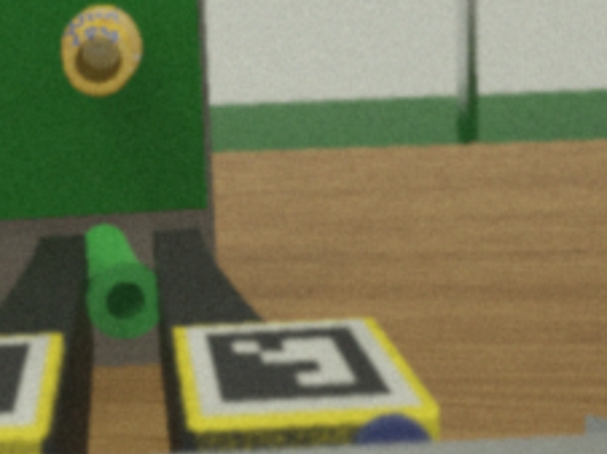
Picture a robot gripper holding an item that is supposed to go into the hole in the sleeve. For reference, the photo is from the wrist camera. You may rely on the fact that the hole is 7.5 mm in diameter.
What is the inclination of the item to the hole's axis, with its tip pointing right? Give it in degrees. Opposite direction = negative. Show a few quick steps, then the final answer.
Tip at (104, 247)
20 mm back along its center line: (117, 281)
If it were straight, that would be at (101, 292)
The difference has a component of 16.2 px right
At about 7.4 px/mm, that's 16.2 / 7.4 = 2.2 mm
Its rear end leans asin(2.2 / 20) = 6° that way, so its tip points left
So: -6

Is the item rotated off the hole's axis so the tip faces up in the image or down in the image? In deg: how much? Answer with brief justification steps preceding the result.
Tip at (104, 247)
20 mm back along its center line: (117, 281)
If it were straight, that would be at (101, 292)
The difference has a component of 10.2 px up in the image
At about 7.11 px/mm, that's 10.2 / 7.11 = 1.4 mm
Its rear end leans asin(1.4 / 20) = 4° that way, so its tip points down in the image
So: down, 4°

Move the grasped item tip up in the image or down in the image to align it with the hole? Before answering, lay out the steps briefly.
Tip at (104, 247), hole at (98, 61)
Gap along the axis ≈ 7.4 mm
Pushed straight in, it lands at (104, 233)
Its miss has a component of 172.3 px down in the image
Scale that way ≈ 6.01 px/mm
Offset = 172.3 / 6.01 = 28.7 mm
So: up
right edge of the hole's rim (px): (121, 61)
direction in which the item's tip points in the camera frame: [-0.09, -0.07, 0.99]
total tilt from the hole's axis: 7°
